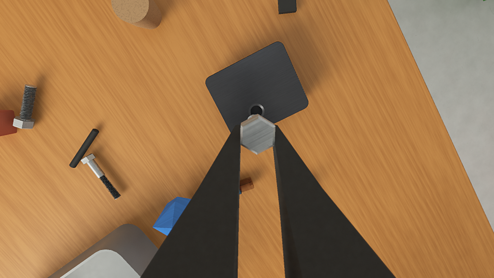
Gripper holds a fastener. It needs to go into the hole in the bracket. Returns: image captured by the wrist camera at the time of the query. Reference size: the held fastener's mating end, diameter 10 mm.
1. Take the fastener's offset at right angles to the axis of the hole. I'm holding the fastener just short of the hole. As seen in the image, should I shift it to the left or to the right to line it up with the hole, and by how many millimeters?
To the right, 4.2 mm
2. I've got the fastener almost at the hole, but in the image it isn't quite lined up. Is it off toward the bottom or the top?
top
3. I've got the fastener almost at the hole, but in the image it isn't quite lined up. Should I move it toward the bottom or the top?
bottom
